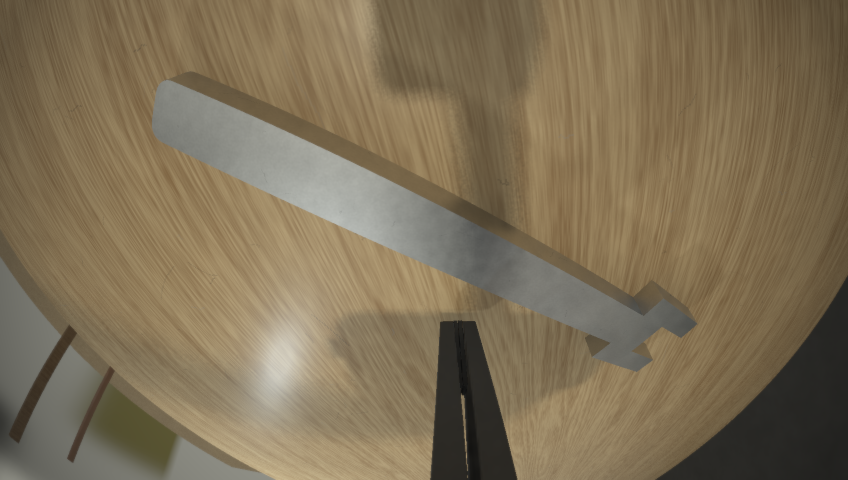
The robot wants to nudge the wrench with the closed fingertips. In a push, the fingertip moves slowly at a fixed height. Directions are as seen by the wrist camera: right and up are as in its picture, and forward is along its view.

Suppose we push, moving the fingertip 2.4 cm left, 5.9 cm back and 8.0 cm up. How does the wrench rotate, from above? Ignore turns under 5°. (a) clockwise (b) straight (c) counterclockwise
a

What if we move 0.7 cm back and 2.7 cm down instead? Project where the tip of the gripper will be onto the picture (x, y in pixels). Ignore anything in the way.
(457, 390)
